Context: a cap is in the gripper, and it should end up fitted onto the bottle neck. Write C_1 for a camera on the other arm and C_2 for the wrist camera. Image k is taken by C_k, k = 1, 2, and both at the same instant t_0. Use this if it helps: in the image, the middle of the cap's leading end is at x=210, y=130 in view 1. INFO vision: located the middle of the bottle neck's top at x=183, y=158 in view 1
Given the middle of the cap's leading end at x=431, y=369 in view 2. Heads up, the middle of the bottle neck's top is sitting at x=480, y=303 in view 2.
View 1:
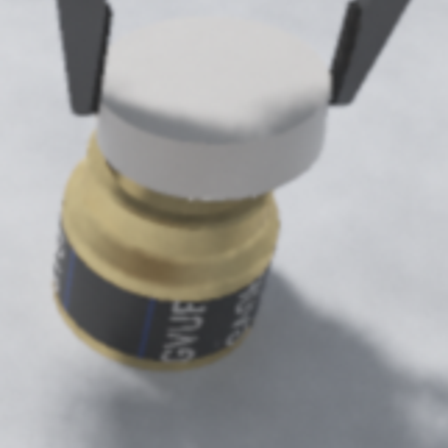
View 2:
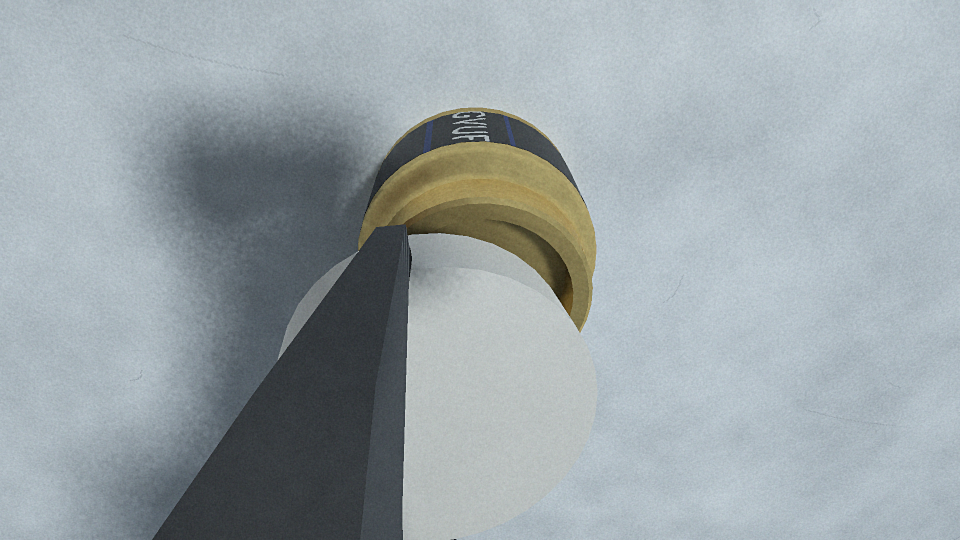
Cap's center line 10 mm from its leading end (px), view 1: x=211, y=92
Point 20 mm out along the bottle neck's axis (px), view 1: x=196, y=93
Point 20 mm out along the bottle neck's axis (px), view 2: x=485, y=367
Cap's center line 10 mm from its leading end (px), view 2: x=436, y=402
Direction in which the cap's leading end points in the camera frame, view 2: [-0.16, -0.39, 0.91]
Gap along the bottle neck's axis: 1.7 cm
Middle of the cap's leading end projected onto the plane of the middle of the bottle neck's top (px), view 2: x=433, y=313
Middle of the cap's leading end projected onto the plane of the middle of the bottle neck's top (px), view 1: x=198, y=186
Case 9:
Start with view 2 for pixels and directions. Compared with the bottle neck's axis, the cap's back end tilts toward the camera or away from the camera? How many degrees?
Toward, 7 deg
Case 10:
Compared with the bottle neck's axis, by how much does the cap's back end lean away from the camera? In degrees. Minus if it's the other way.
-7
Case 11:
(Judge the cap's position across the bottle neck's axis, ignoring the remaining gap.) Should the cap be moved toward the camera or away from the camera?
toward the camera
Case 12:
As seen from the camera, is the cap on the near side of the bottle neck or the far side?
far
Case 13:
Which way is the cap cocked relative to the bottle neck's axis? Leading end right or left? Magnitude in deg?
Left, 7 deg
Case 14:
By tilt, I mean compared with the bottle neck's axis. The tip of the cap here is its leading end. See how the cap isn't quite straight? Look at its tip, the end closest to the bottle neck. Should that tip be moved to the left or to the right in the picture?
Right
